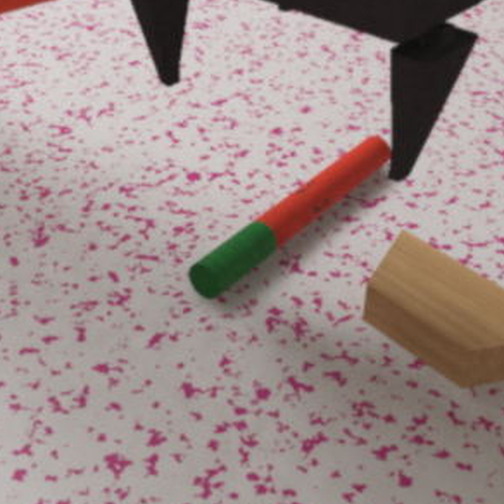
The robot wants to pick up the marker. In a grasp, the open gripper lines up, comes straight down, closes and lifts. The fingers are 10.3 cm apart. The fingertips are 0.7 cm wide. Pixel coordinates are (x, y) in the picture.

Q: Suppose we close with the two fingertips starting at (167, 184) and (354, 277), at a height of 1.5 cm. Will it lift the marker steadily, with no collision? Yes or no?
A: No
